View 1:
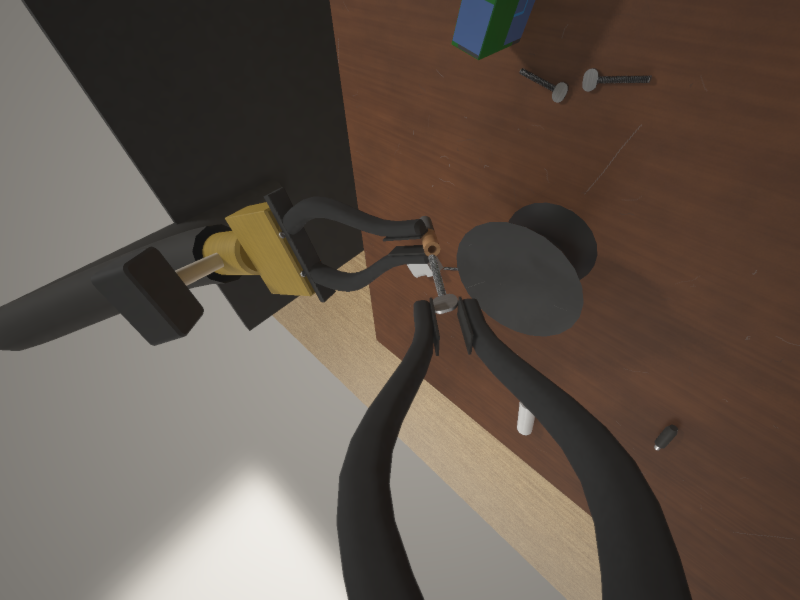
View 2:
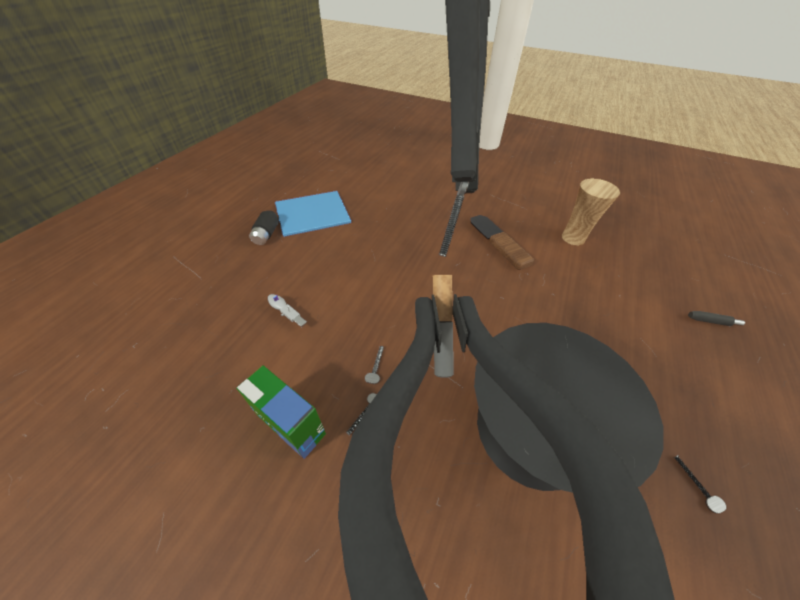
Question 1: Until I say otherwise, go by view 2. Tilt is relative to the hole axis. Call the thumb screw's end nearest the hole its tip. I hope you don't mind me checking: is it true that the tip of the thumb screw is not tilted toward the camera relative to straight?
No
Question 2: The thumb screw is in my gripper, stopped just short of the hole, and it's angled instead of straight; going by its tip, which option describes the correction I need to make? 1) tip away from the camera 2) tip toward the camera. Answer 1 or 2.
1
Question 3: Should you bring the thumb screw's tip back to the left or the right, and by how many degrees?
The right, 18°
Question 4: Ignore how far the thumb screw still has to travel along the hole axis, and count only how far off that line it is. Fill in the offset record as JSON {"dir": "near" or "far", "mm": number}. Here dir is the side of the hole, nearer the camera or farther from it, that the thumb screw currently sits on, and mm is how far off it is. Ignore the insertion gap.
{"dir": "near", "mm": 1}
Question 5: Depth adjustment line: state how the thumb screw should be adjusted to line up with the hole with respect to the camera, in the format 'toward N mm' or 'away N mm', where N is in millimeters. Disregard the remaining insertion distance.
away 1 mm
